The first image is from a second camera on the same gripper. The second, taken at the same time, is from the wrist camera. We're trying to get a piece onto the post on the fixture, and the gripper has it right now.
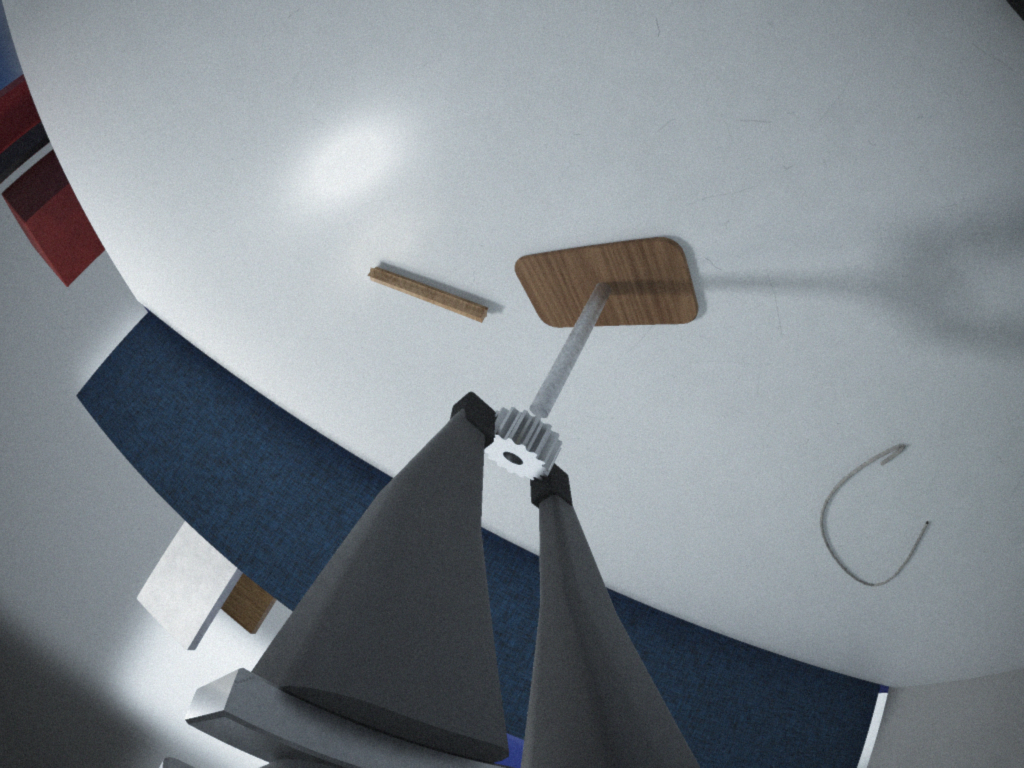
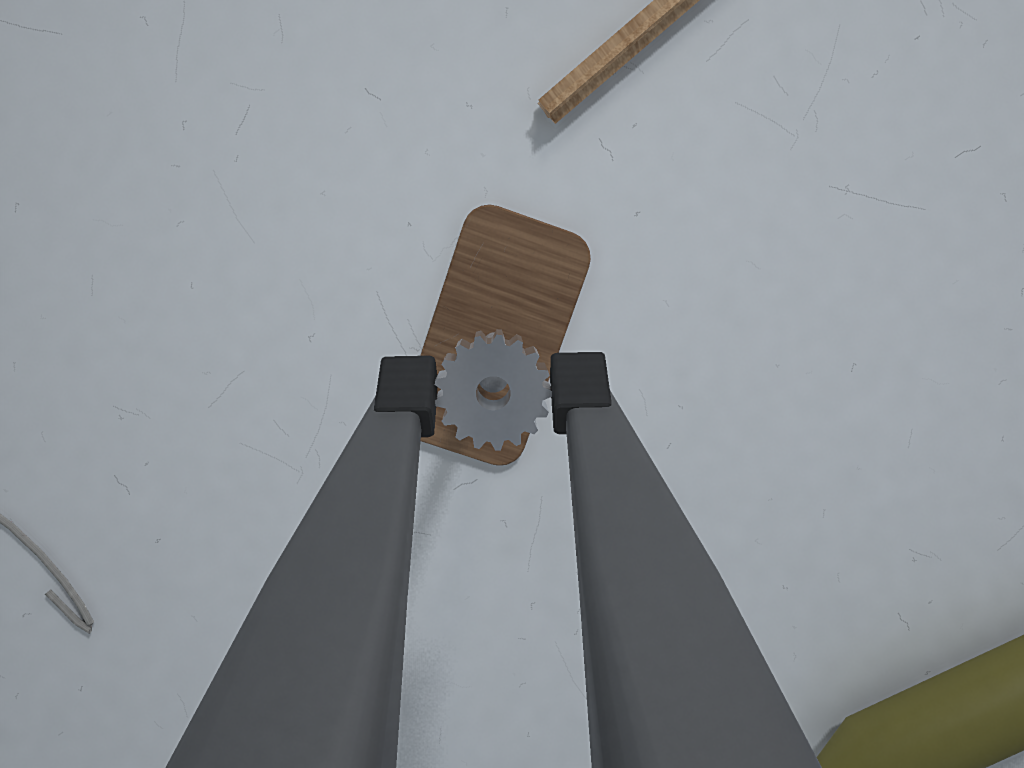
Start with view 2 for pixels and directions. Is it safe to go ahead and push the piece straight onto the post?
Yes. It's lined up and straight, so guide it straight on.
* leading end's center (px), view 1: [527, 431]
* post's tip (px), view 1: [538, 411]
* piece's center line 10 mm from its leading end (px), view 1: [513, 457]
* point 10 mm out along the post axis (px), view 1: [525, 436]
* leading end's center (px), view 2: [493, 384]
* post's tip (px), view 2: [493, 377]
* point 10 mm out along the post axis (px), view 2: [493, 385]
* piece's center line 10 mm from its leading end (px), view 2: [493, 392]
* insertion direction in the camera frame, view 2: [-0.02, -0.17, 0.98]
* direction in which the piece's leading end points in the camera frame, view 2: [-0.02, -0.17, 0.98]
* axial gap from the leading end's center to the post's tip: 8 mm
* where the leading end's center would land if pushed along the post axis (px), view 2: [493, 378]
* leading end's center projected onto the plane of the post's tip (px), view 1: [538, 411]

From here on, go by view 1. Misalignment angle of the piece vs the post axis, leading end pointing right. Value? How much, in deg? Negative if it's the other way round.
0

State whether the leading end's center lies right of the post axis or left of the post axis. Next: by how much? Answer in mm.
0 mm
